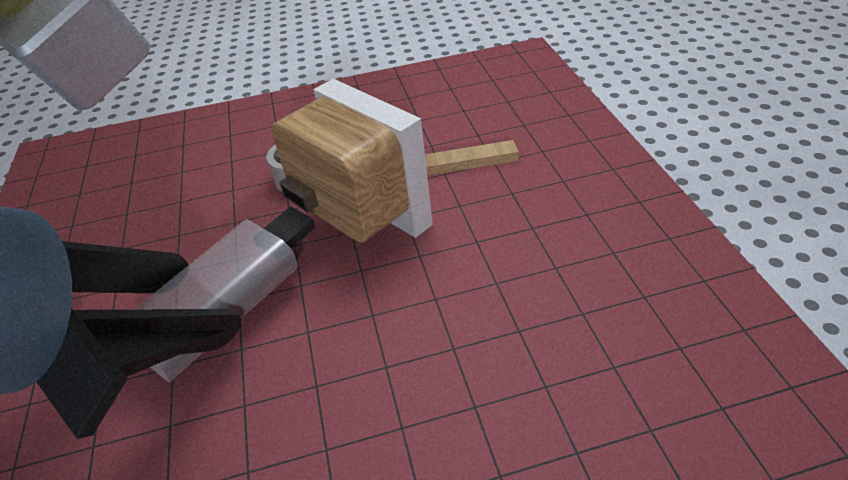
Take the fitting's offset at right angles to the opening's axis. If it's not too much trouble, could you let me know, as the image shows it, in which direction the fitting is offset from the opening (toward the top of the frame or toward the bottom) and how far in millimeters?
Toward the bottom of the frame, 10 mm
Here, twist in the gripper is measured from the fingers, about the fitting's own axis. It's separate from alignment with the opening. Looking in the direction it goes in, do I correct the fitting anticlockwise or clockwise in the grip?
clockwise
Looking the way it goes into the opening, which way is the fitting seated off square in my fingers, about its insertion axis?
Counterclockwise
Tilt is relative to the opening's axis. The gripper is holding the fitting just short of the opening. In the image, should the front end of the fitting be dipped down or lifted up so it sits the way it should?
down
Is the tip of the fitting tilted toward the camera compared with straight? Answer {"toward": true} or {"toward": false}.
{"toward": false}
